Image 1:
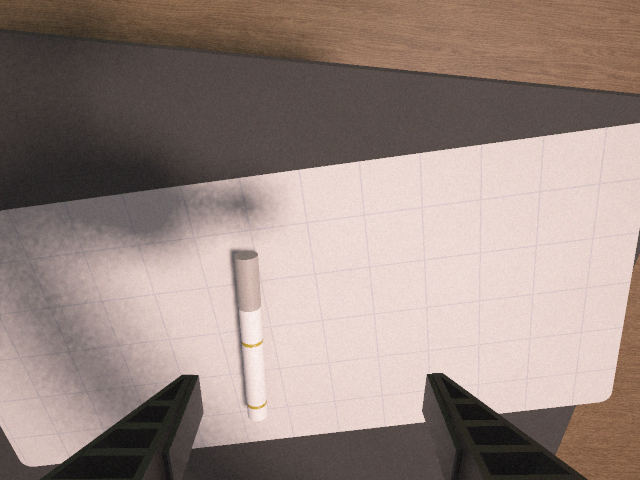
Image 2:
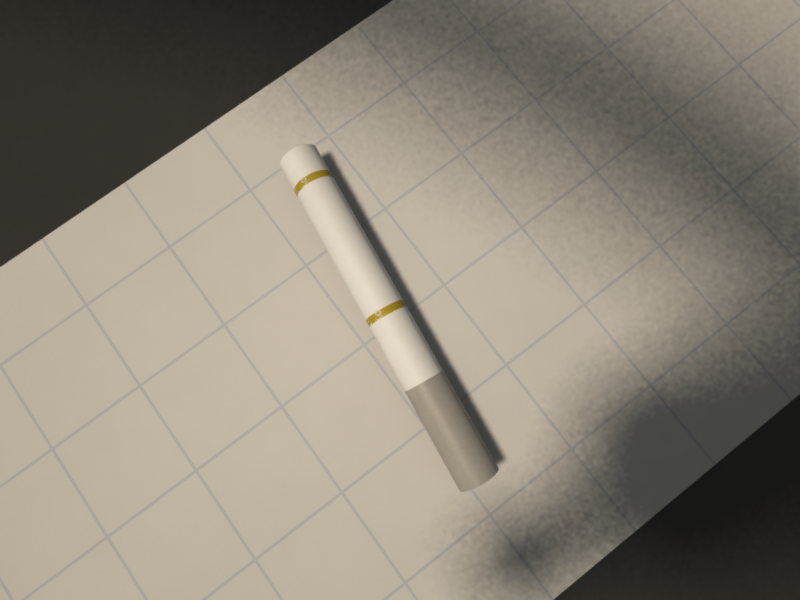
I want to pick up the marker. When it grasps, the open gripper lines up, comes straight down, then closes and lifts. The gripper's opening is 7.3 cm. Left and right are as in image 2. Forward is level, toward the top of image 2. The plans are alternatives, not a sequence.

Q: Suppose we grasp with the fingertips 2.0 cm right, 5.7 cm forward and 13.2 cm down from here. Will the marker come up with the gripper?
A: No

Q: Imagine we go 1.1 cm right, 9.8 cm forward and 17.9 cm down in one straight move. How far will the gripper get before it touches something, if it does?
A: About 17.8 cm

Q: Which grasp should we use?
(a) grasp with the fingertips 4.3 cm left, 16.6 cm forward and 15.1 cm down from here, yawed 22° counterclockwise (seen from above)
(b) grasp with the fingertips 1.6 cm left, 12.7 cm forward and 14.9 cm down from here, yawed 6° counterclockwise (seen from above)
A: (b)

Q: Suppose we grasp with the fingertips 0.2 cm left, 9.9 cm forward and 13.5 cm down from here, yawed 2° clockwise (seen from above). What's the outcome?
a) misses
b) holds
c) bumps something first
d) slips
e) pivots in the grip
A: a

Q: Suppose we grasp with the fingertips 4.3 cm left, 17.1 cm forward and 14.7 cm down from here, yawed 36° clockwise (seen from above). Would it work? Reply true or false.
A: false

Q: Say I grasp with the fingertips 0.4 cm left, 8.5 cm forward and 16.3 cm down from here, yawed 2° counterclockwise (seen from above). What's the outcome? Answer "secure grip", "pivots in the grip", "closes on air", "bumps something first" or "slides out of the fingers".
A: bumps something first
